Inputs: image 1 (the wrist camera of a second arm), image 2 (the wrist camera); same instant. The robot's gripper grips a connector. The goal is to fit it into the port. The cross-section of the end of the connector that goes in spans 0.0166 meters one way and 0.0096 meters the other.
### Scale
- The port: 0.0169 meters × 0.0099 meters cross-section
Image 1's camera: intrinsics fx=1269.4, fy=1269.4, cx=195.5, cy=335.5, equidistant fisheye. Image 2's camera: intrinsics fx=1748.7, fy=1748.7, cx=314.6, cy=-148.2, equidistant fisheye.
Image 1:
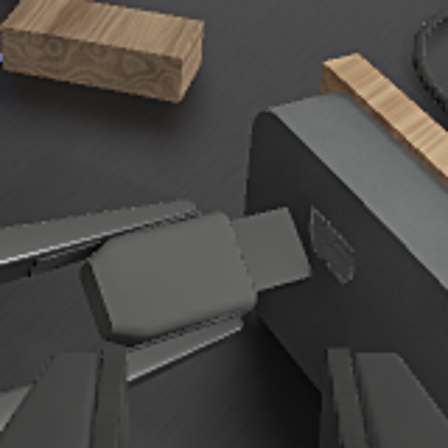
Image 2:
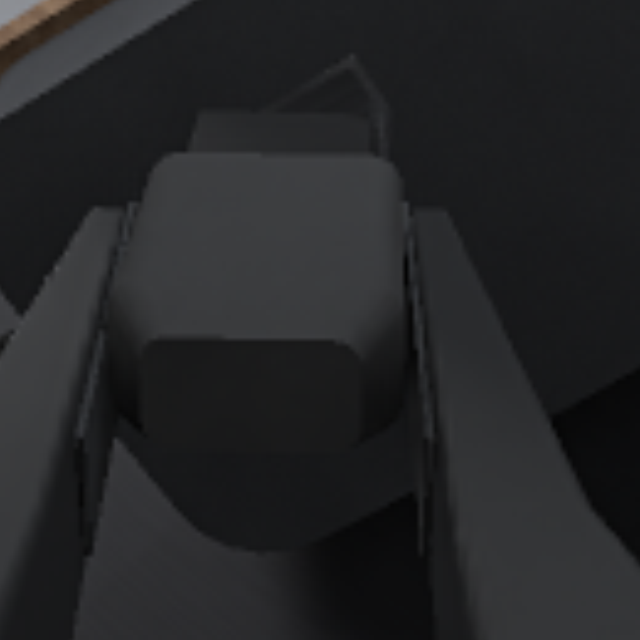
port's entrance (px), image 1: (331, 248)
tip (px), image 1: (292, 247)
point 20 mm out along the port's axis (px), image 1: (256, 272)
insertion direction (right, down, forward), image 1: [0.88, -0.30, 0.37]
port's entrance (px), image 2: (307, 144)
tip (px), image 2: (284, 157)
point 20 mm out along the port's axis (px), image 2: (306, 226)
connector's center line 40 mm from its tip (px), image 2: (258, 343)
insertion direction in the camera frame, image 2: [0.00, -0.23, 0.97]
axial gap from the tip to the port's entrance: 11.0 mm
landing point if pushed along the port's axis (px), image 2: (286, 115)
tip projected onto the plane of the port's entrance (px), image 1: (333, 235)
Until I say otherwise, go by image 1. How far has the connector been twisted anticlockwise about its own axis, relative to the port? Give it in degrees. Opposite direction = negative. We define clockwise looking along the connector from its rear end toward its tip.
-32.8
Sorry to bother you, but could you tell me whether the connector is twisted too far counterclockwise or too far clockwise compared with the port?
Clockwise
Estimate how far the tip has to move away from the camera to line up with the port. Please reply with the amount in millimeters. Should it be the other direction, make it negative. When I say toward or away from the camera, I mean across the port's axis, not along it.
2.8
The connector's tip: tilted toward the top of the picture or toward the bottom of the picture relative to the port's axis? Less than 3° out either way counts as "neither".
neither
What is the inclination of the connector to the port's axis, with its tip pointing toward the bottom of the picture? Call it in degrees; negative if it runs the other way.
2.4
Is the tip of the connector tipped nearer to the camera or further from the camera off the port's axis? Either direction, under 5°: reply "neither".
neither
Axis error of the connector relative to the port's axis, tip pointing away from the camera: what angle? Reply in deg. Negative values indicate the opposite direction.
1.7
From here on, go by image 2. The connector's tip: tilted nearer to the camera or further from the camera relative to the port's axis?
further
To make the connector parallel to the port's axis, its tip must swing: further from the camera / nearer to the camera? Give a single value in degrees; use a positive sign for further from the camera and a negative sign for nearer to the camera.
-2.1
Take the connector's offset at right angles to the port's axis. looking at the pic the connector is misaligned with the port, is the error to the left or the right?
to the left
